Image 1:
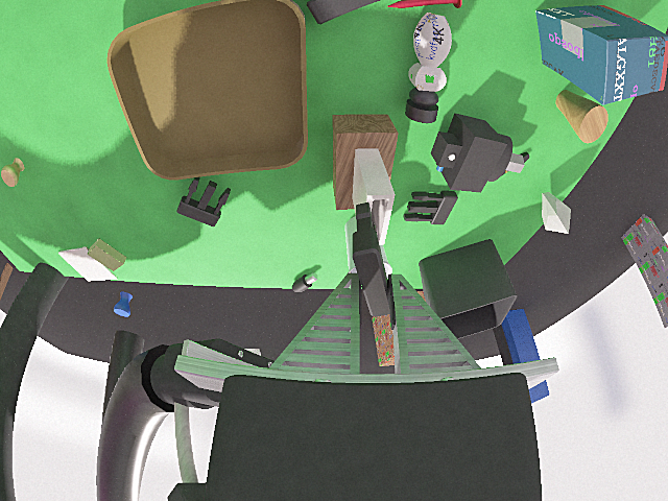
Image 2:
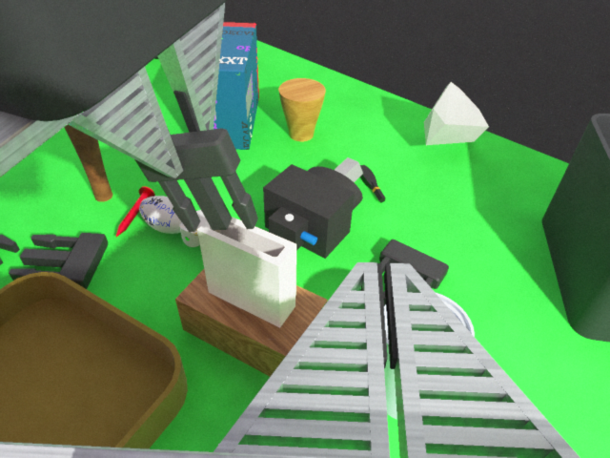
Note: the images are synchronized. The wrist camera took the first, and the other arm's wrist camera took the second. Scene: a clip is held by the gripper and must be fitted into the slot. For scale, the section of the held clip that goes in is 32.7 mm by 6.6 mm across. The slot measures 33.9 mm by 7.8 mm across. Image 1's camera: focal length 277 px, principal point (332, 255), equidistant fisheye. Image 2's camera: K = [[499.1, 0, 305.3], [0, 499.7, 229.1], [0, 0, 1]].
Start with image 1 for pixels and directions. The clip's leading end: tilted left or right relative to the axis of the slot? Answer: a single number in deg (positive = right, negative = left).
3
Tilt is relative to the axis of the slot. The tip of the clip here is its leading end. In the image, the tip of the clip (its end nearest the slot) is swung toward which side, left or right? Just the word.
right
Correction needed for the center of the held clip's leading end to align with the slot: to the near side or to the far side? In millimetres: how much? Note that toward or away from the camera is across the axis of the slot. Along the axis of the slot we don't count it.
Far side, 7.6 mm
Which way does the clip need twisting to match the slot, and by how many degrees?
Clockwise, 16°
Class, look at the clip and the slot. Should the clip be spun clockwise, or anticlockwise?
clockwise
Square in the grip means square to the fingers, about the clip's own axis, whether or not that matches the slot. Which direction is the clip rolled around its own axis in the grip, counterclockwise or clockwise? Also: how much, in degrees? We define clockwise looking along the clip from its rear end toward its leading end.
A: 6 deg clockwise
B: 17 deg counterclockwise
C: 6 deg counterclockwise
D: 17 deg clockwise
B
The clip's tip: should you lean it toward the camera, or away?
toward
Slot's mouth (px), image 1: (376, 222)
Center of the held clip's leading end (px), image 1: (369, 228)
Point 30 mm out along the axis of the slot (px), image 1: (387, 269)
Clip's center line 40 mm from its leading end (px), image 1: (374, 285)
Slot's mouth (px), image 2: (246, 236)
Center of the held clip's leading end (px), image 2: (222, 224)
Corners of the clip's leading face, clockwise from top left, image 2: (194, 220), (258, 217), (253, 229), (188, 232)
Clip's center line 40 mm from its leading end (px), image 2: (178, 143)
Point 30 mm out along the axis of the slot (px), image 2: (241, 180)
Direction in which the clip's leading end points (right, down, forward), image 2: [0.28, 0.70, 0.66]
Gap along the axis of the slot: 9.2 mm
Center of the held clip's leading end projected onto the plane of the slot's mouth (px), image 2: (225, 241)
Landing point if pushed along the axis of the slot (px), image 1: (366, 215)
